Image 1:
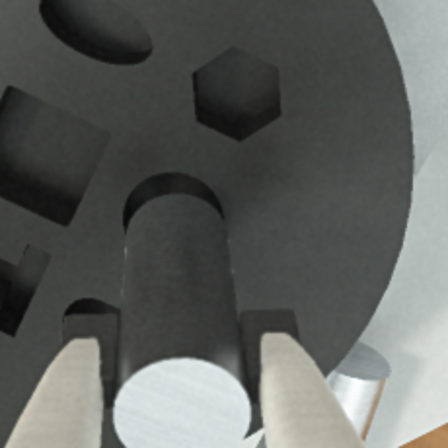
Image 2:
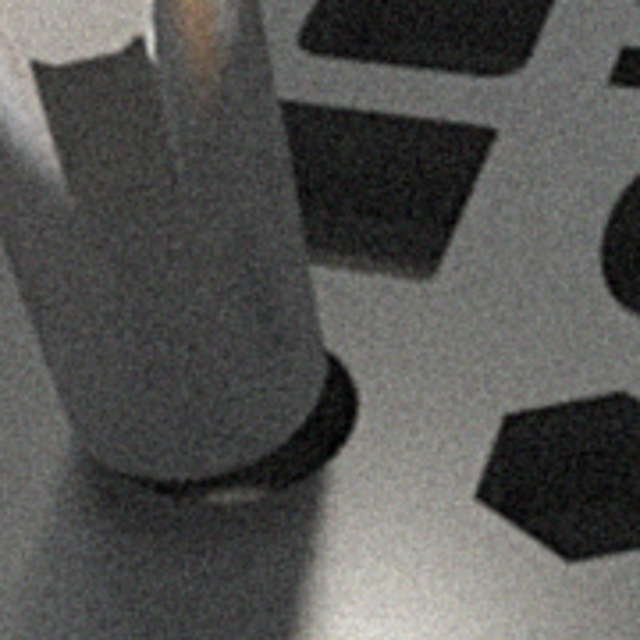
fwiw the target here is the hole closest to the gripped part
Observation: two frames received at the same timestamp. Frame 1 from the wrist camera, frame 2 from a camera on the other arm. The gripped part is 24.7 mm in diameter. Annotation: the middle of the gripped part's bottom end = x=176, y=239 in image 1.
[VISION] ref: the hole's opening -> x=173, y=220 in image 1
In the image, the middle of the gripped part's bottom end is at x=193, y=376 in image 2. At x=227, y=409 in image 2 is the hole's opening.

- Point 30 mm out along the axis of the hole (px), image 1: x=162, y=270
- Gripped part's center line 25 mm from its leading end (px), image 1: x=178, y=293
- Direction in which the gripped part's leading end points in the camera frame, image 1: [-0.01, -0.41, 0.91]
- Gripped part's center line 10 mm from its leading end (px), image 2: x=171, y=296
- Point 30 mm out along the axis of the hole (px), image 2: x=194, y=131
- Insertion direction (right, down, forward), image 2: [0.06, 0.63, 0.78]
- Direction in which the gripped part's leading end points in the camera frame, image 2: [0.15, 0.54, 0.83]
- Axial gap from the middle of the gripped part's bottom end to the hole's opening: 5.6 mm
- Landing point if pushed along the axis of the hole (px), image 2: x=199, y=422
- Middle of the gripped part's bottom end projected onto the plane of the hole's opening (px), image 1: x=178, y=230
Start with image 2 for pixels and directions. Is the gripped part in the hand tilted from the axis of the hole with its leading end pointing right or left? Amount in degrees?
5° right
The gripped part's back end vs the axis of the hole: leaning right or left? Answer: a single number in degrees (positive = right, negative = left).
-5
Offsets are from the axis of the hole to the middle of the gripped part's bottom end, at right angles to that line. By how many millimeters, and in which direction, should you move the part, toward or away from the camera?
1.4 mm away from the camera
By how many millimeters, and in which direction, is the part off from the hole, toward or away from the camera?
1.4 mm toward the camera
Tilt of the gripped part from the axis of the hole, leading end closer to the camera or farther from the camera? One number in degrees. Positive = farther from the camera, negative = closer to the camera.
5
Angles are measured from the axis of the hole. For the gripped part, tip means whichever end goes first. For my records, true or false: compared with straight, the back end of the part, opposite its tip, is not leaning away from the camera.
True
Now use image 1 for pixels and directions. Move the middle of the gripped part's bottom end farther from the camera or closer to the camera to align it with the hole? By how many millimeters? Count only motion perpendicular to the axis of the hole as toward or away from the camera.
2.5 mm closer
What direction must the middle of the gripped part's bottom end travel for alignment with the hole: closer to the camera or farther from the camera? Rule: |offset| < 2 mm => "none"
Closer
